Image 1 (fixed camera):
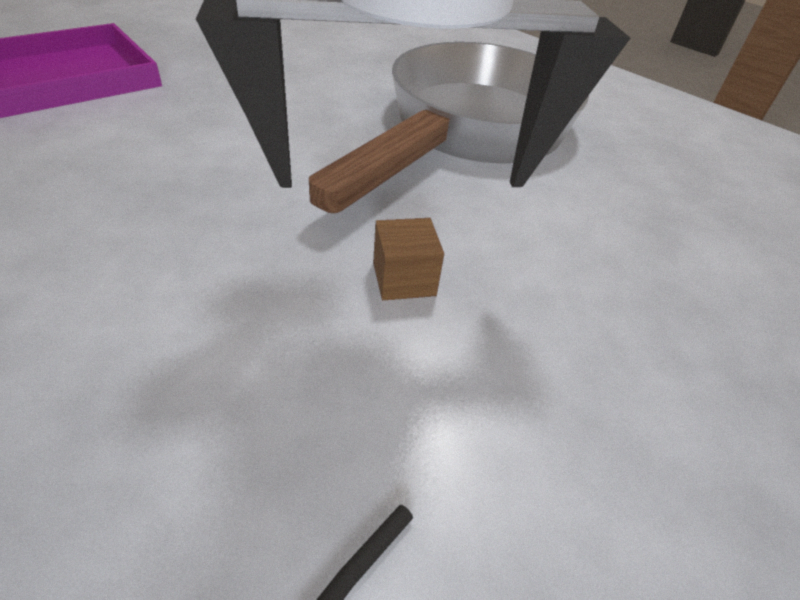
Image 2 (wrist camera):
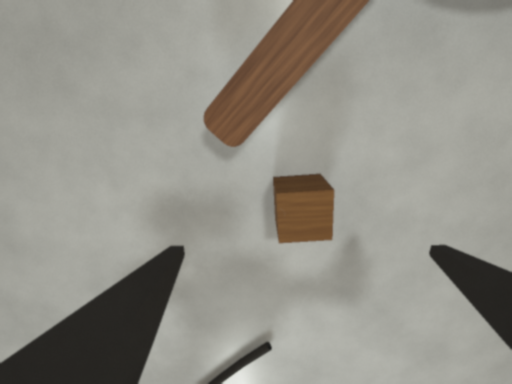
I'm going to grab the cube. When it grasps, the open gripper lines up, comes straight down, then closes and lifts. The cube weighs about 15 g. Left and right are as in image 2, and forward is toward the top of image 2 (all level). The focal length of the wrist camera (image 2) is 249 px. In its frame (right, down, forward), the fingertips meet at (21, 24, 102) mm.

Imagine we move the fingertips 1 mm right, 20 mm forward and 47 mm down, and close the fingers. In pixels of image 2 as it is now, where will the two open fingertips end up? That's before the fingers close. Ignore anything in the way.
(205, 171) and (385, 171)

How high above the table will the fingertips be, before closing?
11 mm

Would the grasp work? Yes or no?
No
